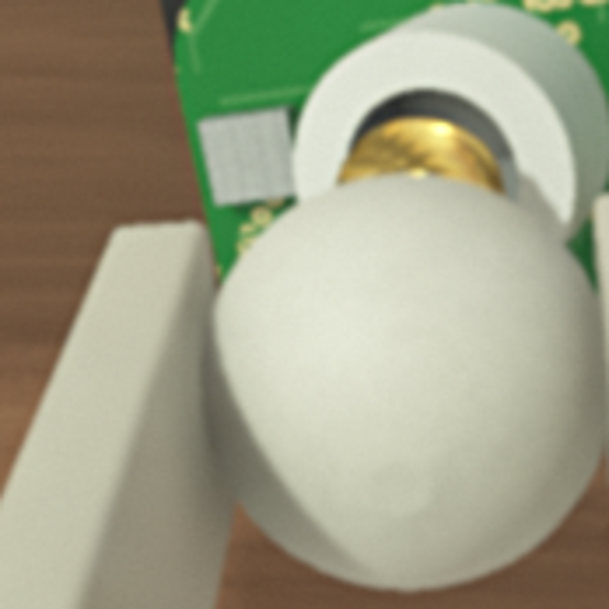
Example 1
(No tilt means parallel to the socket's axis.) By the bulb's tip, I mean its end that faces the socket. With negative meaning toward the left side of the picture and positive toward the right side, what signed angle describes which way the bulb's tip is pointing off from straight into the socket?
-16°
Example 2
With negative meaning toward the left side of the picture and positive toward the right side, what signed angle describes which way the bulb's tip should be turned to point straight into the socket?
+16°
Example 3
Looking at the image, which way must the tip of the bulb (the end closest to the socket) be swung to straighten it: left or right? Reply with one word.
right
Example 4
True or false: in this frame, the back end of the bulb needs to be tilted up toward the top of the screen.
True
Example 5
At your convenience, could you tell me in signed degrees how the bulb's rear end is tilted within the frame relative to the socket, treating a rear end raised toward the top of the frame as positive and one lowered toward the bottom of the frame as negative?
-8°
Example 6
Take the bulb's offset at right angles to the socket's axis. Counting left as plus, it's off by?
-1.0 mm
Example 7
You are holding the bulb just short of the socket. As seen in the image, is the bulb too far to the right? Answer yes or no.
Yes
